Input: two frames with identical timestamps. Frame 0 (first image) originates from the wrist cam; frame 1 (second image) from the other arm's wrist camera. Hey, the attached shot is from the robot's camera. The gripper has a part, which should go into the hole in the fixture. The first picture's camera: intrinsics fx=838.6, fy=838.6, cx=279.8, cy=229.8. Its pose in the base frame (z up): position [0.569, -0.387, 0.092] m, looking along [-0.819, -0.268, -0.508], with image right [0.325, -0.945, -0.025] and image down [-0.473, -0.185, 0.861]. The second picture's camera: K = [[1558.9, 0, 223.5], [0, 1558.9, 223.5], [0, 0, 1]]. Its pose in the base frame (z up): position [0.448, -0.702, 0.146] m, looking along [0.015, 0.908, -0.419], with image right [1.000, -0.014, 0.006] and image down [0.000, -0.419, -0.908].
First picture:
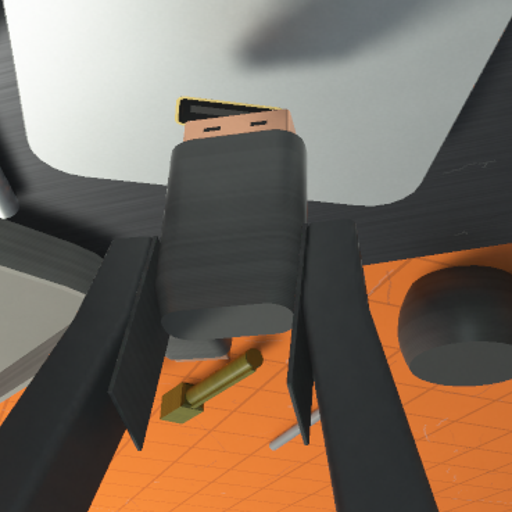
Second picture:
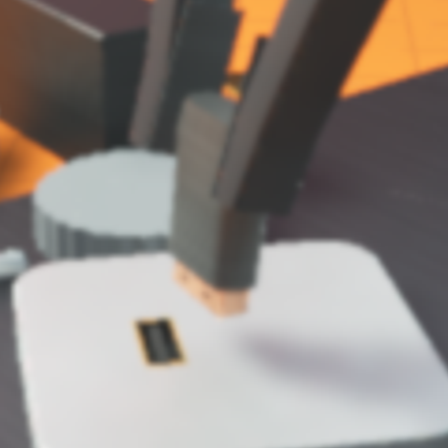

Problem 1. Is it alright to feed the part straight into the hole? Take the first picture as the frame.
Not yet. Swing the part's rear end 5° away from the camera, pivoting on its leading end. Twist it 21° clockwise, as seen from its rear end. Move the part 2.3 mm left and 10.1 mm away from the camera. Then guide it straight in.
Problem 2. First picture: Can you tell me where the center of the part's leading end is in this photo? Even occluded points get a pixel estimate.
(240, 127)
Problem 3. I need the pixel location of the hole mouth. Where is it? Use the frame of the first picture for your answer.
(229, 116)
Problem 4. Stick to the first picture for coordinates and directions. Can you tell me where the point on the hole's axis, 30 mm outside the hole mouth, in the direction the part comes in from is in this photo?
(220, 247)
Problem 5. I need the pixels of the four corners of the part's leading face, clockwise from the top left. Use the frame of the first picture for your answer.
(184, 120), (289, 107), (296, 134), (195, 147)
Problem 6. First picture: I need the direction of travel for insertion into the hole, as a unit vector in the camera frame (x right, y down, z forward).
[0.02, -0.86, 0.51]
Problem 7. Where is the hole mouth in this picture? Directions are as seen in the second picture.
(159, 341)
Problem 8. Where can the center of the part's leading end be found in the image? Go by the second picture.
(209, 296)
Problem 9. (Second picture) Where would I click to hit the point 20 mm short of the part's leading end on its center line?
(218, 207)
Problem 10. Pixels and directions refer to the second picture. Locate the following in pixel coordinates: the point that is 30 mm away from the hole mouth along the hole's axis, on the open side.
(157, 209)
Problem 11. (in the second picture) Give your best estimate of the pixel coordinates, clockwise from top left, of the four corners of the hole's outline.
(133, 320), (170, 317), (186, 363), (147, 367)
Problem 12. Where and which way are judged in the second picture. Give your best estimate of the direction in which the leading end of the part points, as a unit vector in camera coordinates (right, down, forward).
[-0.09, 0.91, 0.39]
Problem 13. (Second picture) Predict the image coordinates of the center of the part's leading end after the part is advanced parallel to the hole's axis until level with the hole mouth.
(209, 340)
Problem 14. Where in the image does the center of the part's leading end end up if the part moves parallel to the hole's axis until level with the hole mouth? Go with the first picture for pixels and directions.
(243, 84)
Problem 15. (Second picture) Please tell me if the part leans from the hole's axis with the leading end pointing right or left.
Left
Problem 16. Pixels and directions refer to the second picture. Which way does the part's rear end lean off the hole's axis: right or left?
Right
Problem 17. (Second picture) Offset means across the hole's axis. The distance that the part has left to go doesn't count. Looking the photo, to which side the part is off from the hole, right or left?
Right
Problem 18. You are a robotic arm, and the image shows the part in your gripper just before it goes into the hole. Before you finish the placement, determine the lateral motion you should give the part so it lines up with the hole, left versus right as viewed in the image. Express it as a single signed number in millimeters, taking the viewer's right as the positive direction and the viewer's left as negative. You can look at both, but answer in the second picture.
-10.4 mm
